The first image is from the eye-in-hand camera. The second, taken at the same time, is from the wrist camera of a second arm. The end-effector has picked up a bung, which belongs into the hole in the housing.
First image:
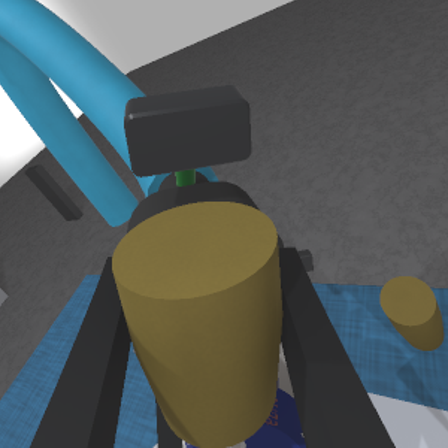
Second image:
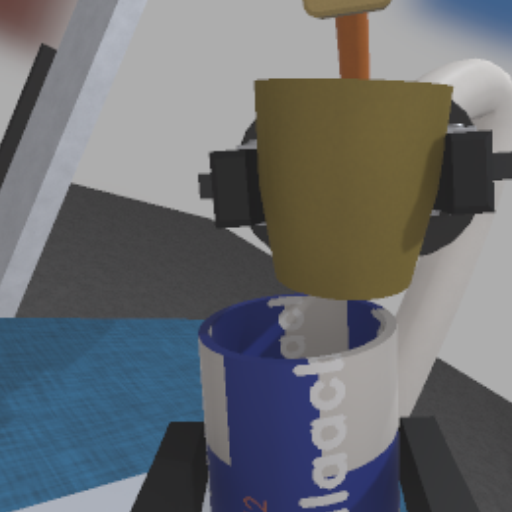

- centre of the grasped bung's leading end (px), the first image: (218, 383)
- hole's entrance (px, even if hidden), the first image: (254, 388)
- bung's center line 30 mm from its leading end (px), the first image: (199, 265)
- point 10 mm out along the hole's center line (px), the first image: (252, 356)
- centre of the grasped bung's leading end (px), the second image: (342, 274)
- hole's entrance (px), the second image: (297, 321)
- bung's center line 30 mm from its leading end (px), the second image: (350, 120)
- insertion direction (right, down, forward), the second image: [0.04, 0.99, 0.13]
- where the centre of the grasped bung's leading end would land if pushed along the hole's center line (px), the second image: (343, 314)
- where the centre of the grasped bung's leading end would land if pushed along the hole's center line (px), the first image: (220, 411)
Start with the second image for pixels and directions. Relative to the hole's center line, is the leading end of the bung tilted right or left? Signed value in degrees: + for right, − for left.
-4
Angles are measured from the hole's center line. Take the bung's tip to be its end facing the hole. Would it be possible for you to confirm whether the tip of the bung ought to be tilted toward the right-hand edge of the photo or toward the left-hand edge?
It ought to be tilted toward the right-hand edge.
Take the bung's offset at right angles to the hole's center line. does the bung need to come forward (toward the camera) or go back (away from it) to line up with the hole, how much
forward, 3 mm
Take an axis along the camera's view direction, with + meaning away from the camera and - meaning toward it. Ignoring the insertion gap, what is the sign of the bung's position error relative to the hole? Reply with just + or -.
+
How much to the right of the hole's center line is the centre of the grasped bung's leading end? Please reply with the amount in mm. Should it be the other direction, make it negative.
9
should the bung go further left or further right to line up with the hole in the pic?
further left
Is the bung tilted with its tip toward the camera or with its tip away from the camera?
It's tilted 5° with its tip away from the camera.
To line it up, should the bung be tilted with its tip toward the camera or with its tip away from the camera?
Tilt it 5° with its tip toward the camera.
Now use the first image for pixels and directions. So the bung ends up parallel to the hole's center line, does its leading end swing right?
no
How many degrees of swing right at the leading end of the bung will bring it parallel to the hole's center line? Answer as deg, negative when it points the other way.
-5
